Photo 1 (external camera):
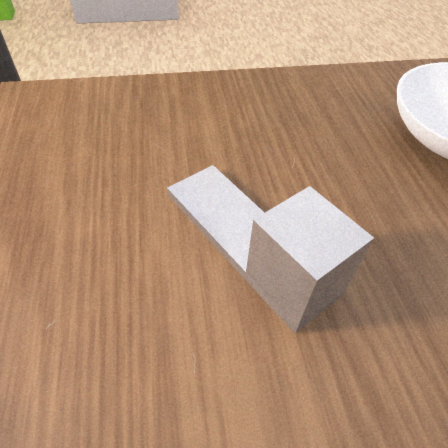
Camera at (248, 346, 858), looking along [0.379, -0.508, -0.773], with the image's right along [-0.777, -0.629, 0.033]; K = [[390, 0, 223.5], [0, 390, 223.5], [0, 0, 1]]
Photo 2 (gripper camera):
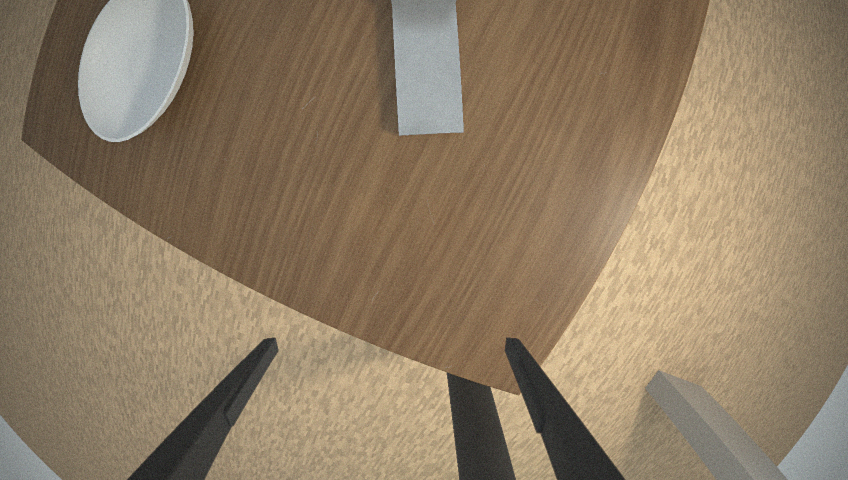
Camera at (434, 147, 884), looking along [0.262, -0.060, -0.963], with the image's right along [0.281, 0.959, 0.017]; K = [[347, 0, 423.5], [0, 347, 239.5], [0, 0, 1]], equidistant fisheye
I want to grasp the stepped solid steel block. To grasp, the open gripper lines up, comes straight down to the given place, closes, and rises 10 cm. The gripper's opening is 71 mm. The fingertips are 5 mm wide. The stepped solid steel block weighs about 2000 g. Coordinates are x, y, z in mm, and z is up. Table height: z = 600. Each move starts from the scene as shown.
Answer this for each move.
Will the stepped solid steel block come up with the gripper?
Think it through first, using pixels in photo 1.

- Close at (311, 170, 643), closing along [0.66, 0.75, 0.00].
Open fingertips: (252, 231) and (347, 220)
Their height above the table: 43 mm
Way in: clear.
The fingers overlap it by 28 mm from their tips.
They meet a corner or a slope.
That's too steep for friction to hold.
Answer: No.

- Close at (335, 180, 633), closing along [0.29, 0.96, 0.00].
Open fingertips: (224, 246) and (299, 206)
Their height above the table: 33 mm
Way in: clear.
Between the pads: nothing. They close 9 mm to the side of it.
Answer: No.
